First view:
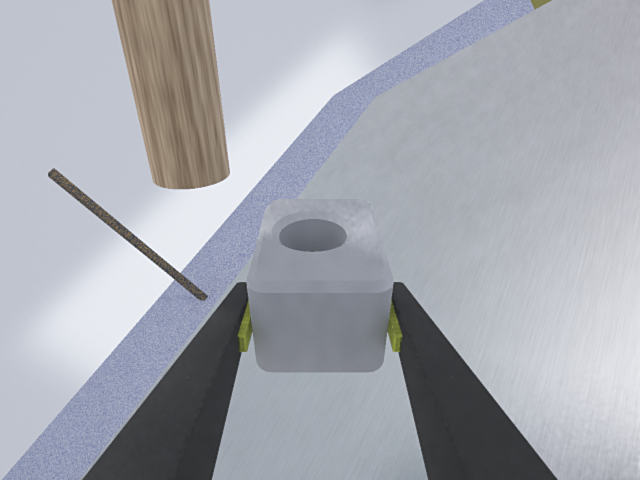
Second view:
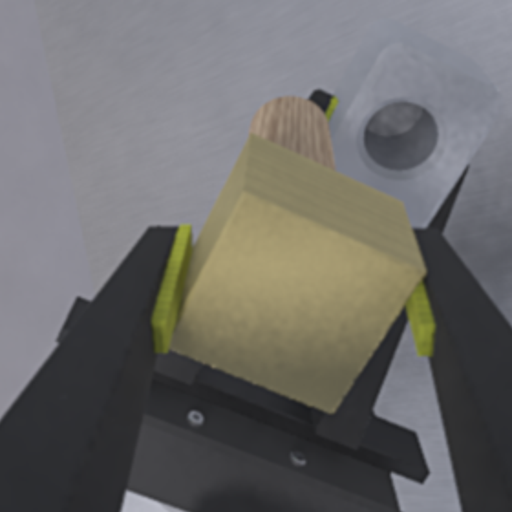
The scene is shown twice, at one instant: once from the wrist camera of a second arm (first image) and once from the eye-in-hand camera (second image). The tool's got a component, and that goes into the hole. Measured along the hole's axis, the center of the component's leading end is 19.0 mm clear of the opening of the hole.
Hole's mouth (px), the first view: [312, 229]
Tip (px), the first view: [192, 175]
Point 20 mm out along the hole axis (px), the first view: [312, 164]
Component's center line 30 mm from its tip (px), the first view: [169, 45]
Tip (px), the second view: [289, 134]
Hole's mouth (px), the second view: [401, 139]
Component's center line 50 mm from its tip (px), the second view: [290, 237]
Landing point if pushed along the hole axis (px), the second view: [289, 106]
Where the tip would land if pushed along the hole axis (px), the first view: [203, 238]
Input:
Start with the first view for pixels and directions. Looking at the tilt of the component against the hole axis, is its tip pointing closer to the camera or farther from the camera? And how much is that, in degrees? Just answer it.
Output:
Closer, 1°
